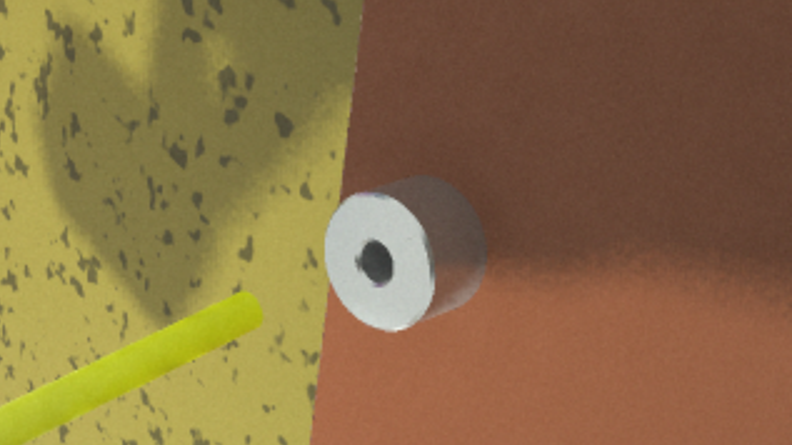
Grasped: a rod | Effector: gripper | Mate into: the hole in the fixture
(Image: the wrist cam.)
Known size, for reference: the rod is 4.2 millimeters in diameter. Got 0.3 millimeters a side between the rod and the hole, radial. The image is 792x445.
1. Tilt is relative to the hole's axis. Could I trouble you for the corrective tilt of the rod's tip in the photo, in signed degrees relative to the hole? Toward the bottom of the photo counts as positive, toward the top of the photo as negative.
+5°
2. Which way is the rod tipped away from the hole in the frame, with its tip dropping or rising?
rising
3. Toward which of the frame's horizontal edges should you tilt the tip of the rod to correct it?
Toward the bottom edge
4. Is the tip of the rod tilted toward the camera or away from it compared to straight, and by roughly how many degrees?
Toward the camera, 2°
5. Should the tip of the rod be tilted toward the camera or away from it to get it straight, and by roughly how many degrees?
Away from the camera, 2°
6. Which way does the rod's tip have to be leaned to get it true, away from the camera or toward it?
Away
